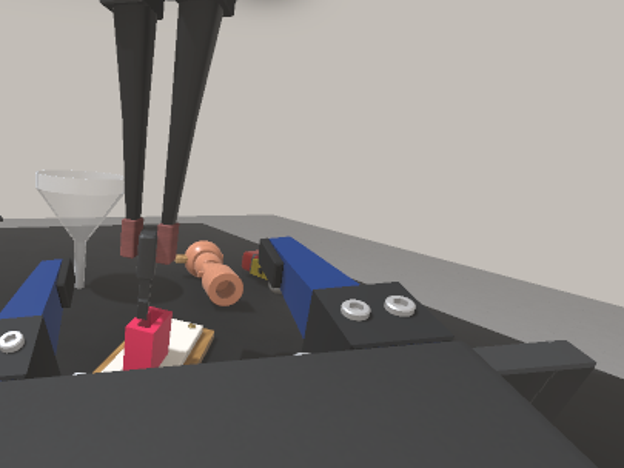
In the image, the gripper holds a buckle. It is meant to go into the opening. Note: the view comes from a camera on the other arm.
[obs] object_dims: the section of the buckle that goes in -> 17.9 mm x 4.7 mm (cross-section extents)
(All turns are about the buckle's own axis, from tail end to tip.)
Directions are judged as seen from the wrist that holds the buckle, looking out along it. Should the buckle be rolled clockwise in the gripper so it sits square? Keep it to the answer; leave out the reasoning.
Yes
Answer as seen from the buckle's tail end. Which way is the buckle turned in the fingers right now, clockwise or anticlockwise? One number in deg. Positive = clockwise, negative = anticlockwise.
-16
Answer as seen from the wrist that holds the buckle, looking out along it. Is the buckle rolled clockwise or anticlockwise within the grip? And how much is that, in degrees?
Anticlockwise, 16 degrees
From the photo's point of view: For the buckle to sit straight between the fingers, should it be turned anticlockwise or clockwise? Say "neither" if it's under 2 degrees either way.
Clockwise
